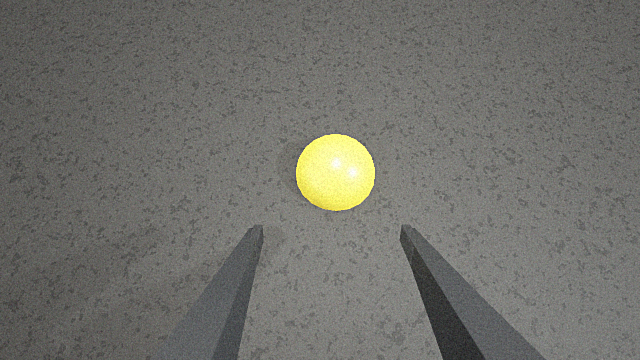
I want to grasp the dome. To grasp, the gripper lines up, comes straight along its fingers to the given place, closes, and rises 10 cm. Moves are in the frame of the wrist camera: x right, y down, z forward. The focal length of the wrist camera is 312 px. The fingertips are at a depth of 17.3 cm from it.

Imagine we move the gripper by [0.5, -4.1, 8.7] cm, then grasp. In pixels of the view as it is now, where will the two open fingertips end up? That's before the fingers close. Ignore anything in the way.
[288, 165] and [380, 165]

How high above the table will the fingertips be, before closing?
1.0 cm

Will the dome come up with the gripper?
Yes

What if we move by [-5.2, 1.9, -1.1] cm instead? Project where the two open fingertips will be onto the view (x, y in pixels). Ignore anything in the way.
[158, 273] and [305, 273]

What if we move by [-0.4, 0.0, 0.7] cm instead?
[259, 230] and [391, 230]
